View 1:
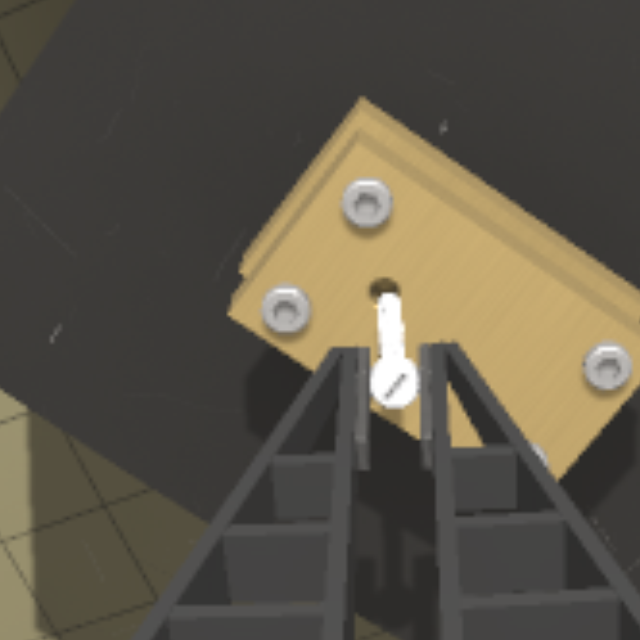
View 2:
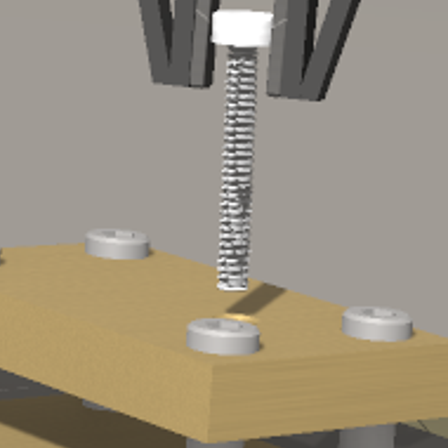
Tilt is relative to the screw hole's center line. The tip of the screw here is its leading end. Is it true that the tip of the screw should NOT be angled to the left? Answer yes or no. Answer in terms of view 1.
yes
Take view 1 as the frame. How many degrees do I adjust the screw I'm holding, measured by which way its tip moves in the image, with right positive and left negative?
2°
